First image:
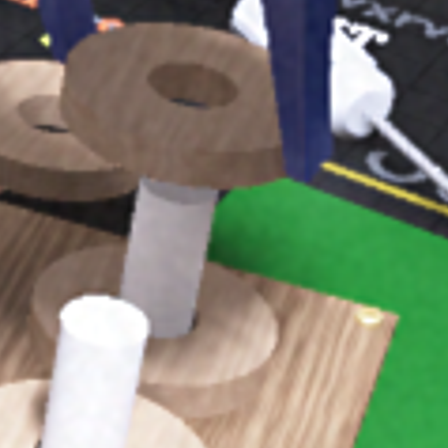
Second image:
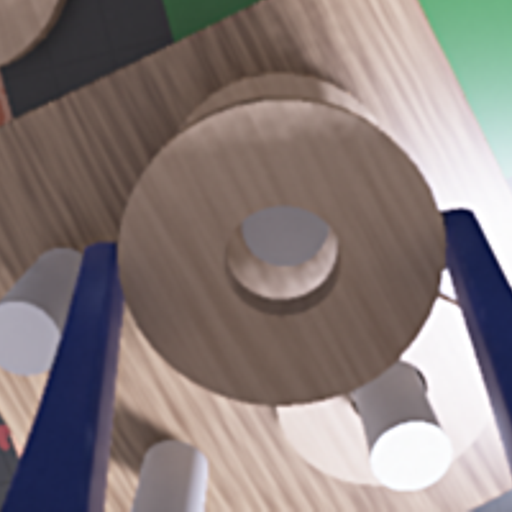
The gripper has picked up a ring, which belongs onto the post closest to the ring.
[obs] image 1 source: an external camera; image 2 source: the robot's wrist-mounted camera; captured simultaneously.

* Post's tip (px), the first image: (179, 183)
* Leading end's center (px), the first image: (185, 121)
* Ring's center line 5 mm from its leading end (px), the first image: (190, 99)
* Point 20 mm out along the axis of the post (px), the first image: (196, 95)
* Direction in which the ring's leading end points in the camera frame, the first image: [-0.13, 0.87, 0.48]
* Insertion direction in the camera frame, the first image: [-0.13, 0.87, 0.48]
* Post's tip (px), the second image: (285, 225)
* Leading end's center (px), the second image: (281, 247)
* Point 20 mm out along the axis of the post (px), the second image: (289, 257)
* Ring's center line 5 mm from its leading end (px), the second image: (282, 256)
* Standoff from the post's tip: 13.6 mm
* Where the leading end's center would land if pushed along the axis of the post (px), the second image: (279, 226)
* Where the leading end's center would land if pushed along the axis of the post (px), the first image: (174, 181)
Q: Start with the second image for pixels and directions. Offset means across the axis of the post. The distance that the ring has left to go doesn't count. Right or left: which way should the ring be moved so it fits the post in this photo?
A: right
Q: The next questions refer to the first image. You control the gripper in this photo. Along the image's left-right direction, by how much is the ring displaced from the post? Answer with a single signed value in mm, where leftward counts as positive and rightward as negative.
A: +1.0 mm
